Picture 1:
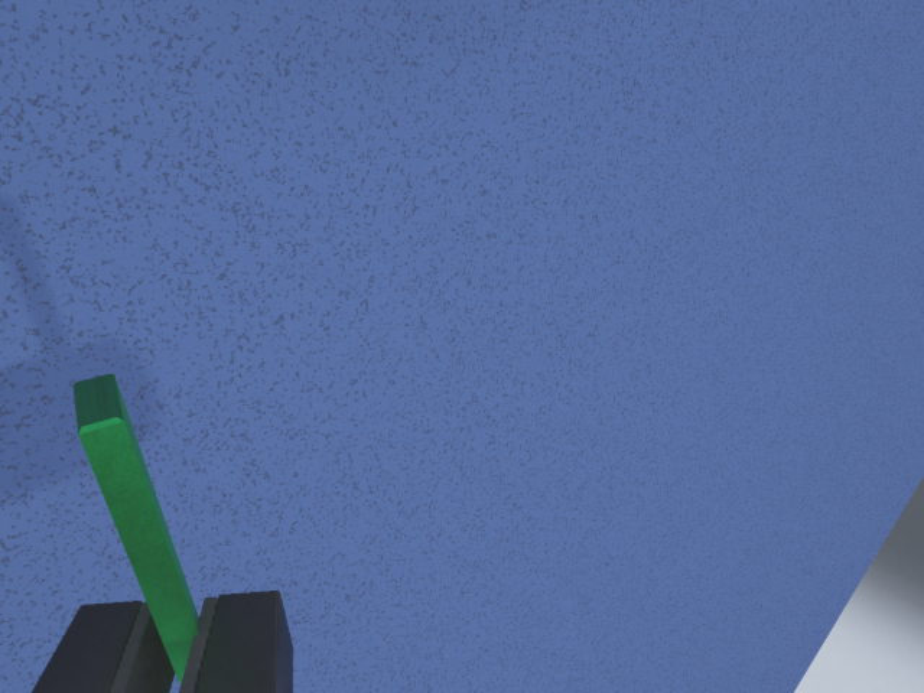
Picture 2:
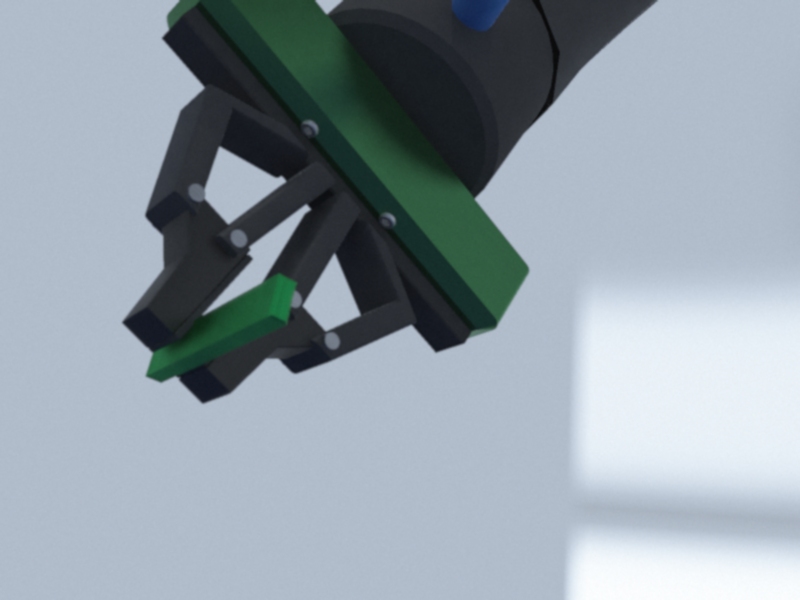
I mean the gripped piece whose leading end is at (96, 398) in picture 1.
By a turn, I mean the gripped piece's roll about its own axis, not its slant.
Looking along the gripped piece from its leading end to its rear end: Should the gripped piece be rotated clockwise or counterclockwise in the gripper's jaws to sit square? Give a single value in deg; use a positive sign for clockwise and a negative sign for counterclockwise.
24
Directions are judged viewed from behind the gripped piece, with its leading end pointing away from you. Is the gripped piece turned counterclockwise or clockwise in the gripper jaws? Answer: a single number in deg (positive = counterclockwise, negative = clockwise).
-24
